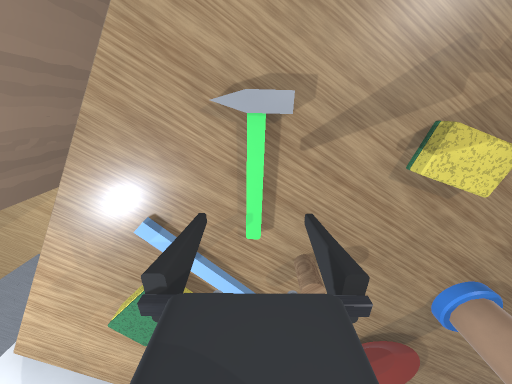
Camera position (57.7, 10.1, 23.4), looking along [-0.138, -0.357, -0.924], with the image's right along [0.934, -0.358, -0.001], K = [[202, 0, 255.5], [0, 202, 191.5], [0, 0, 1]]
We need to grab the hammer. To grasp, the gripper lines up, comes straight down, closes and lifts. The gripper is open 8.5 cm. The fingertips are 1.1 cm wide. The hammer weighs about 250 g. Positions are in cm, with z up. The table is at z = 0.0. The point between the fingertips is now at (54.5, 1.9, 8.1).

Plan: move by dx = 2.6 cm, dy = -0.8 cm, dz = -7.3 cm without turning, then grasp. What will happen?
It swings in the fingers, since they grip too far from its center of mass.

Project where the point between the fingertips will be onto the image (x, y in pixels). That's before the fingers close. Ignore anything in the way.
(278, 186)

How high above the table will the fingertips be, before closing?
0.8 cm
